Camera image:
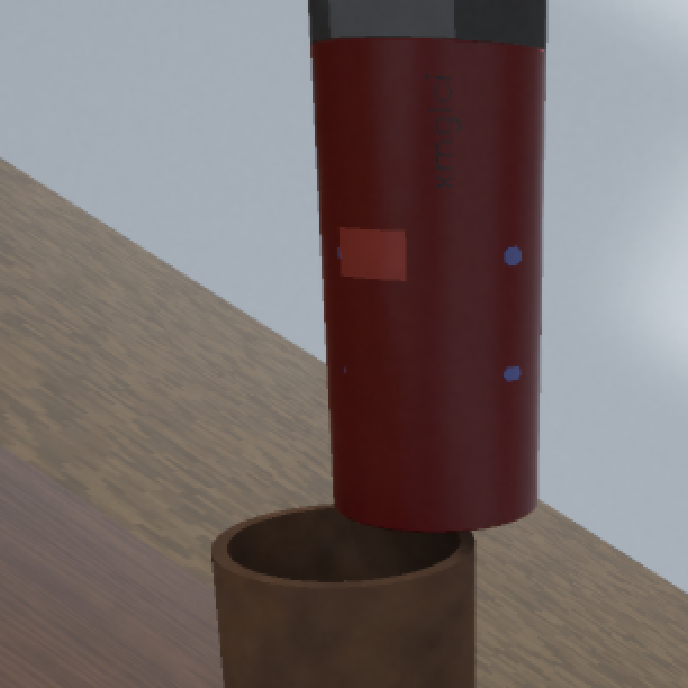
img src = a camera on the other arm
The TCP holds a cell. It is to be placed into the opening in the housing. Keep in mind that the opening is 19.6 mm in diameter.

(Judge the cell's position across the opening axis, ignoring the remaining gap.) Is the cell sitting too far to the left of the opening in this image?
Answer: No
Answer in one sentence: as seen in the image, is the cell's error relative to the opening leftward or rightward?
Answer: Its error is rightward.
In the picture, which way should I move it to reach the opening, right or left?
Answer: left
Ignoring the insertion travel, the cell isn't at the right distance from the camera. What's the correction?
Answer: Bring it closer to the camera.
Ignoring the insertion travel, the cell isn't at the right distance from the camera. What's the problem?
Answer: It's too far from the camera.
